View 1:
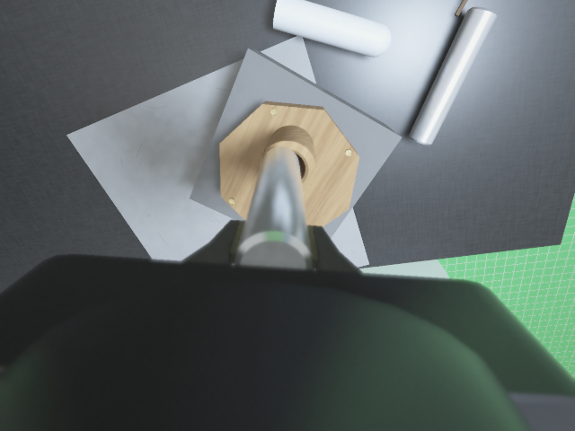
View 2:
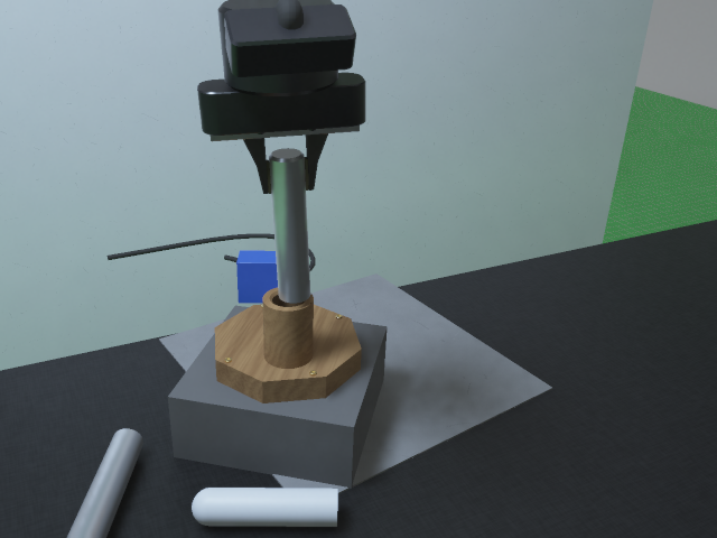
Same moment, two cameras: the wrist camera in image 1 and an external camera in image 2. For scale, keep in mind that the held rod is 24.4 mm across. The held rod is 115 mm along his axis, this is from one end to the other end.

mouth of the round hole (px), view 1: (287, 169)
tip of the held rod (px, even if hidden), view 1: (280, 164)
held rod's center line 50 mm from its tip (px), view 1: (278, 191)
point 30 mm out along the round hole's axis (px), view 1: (284, 186)
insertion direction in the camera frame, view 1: [0.05, -0.46, 0.88]
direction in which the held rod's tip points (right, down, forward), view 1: [0.00, -0.44, 0.90]
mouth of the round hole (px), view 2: (288, 297)
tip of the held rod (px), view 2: (294, 296)
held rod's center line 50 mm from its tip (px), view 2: (291, 238)
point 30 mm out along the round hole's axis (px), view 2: (287, 262)
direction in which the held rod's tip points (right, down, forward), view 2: [0.01, 0.87, 0.49]
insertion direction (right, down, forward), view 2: [-0.04, 0.89, 0.45]
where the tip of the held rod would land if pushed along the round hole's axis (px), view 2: (294, 300)
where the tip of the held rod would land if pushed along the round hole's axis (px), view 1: (280, 163)
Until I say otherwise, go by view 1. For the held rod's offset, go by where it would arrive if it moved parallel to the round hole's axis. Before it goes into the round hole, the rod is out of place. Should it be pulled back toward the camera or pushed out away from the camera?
Pushed out
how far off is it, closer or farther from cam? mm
closer, 3.7 mm
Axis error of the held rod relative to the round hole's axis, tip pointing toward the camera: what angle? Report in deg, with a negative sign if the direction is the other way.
-2.5
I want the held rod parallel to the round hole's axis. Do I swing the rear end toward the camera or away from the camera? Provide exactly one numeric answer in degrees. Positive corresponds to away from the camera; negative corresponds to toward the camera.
2.5
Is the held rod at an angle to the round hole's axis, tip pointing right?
no
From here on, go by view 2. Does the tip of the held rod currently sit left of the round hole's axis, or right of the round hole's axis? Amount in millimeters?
right, 5.1 mm
